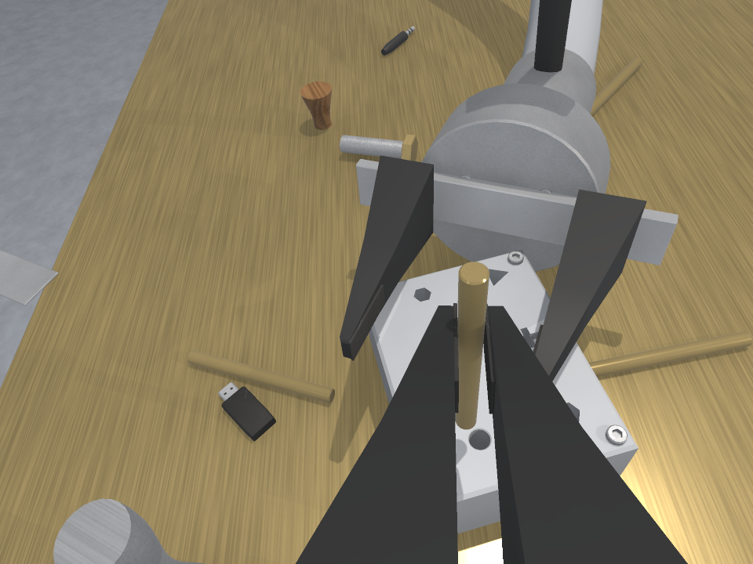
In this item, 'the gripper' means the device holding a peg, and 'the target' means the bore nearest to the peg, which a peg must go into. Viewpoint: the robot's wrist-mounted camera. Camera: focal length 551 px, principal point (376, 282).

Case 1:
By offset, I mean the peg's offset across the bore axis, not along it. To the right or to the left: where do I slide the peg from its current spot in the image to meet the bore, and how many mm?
To the right, 5.0 mm
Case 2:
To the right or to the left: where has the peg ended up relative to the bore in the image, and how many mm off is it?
To the left, 5.0 mm
